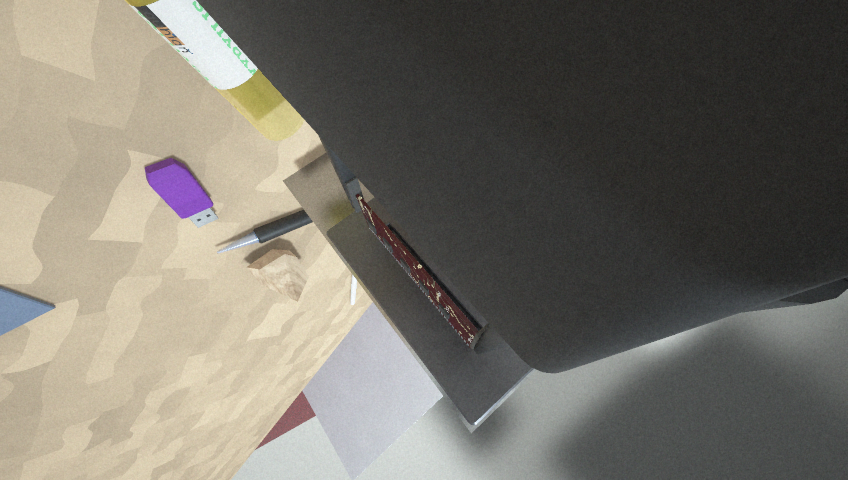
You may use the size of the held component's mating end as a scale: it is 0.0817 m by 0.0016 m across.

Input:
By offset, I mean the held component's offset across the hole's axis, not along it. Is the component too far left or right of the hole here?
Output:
left

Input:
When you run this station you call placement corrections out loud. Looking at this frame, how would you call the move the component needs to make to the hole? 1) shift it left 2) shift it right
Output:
2

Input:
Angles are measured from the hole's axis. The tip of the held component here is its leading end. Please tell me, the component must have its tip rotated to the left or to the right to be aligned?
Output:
To the right.

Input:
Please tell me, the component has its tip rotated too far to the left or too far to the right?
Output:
Too far to the left.

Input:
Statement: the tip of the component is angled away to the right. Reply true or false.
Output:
false
